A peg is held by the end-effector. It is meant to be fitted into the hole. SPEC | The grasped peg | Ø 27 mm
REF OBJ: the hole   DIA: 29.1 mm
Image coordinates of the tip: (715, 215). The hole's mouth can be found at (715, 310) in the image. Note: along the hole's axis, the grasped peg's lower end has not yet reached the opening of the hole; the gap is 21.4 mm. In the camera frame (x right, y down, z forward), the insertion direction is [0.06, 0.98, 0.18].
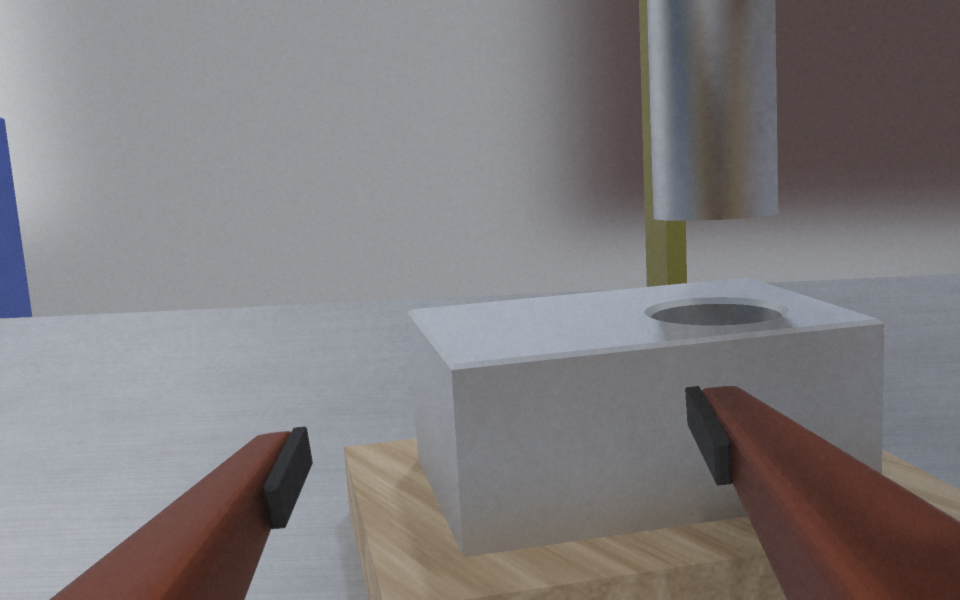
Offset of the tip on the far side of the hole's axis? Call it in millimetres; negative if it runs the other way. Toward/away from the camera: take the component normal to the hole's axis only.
0.6
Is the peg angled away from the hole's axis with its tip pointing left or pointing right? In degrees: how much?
0°
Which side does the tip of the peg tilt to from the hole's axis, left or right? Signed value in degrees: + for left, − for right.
0
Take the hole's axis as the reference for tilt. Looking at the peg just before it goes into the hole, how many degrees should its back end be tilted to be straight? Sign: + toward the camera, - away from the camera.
+2°
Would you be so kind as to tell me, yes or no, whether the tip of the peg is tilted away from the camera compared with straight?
No
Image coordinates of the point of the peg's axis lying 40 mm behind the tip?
(710, 31)
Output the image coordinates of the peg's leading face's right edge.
(778, 213)
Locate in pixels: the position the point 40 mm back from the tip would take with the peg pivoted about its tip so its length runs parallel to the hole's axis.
(712, 30)
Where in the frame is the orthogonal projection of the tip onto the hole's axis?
(713, 215)
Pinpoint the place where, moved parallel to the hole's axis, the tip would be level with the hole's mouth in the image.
(716, 309)
